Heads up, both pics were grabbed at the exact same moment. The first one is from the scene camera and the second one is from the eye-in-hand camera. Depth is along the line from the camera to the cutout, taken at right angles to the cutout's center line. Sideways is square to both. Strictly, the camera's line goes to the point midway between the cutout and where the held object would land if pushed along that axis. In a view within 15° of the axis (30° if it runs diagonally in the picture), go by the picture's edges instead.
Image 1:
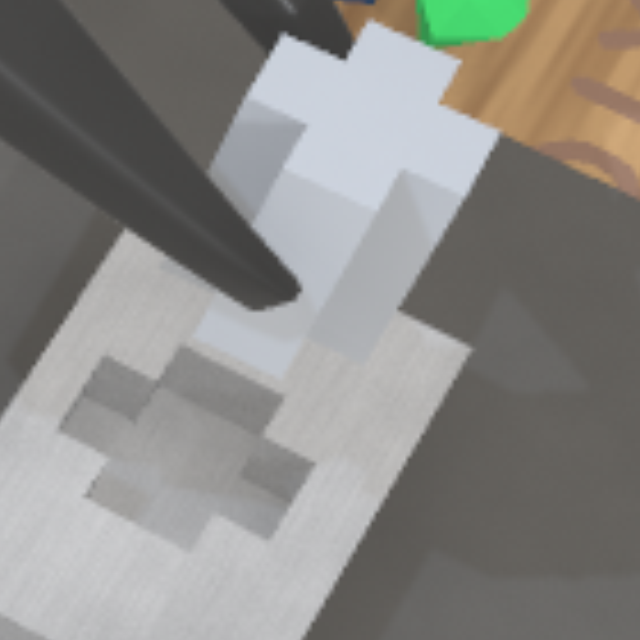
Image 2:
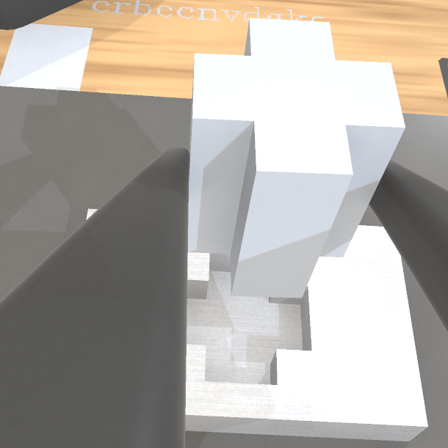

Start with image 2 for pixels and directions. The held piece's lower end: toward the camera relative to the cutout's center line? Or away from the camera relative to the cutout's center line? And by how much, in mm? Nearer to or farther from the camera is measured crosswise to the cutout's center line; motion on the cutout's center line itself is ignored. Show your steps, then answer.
Image 2: leading end at (263, 225), cutout at (241, 313)
Image 1: leading end at (278, 285), cutout at (185, 446)
Let g be the gap along the axis, d the offset away from image 2's camera, and s the offset to the right in image 2
s ≈ -0.1 mm
In image 2 it looks 18.4 mm out along the axis: 0.41 g + 0.91 d = 18.4
In image 1 it looks 27.4 mm out along the axis: 0.62 g - 0.2 d - 0.76 s = 27.4
Solving: g = 44.2 mm, d = 0.3 mm
Answer: Away, 0.3 mm
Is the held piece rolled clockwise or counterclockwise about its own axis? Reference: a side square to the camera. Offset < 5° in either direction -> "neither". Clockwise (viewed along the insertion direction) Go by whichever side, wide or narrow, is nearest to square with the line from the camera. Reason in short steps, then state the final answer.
Across its leading end, its midline runs from (185, 222) to (339, 228)
Square to the camera, that would run from (188, 206) to (339, 244)
So it's rolled about 14° counterclockwise
Answer: Counterclockwise
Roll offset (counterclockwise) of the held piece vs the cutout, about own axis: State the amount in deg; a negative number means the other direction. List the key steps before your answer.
Across its leading end, its midline runs from (185, 222) to (339, 228)
Matched to the cutout, that would run from (185, 220) to (339, 230)
So it's rolled about 2° counterclockwise
Answer: 2
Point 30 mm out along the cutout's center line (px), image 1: (244, 338)
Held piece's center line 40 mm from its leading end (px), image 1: (370, 118)
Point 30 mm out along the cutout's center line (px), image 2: (254, 260)
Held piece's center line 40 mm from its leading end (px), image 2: (295, 94)
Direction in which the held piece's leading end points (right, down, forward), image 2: [-0.07, 0.59, 0.81]
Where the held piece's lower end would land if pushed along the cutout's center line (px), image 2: (241, 312)
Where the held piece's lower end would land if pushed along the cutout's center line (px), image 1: (188, 448)
